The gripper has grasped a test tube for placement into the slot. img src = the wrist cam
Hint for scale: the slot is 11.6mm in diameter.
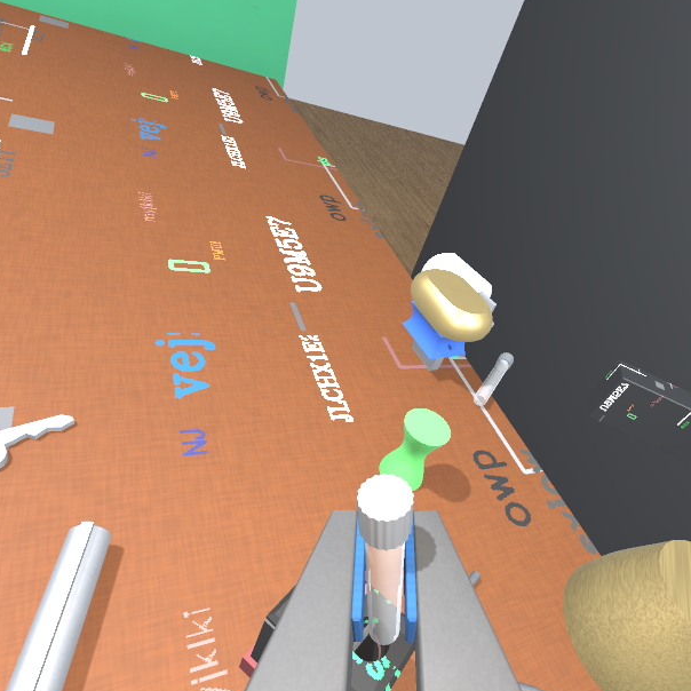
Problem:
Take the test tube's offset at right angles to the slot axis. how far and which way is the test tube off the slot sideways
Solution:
1.9 mm right
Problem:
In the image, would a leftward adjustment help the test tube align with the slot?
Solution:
Yes
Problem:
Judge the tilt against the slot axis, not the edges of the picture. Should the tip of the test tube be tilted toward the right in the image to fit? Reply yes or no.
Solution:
no
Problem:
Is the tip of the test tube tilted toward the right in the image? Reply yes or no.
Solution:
yes
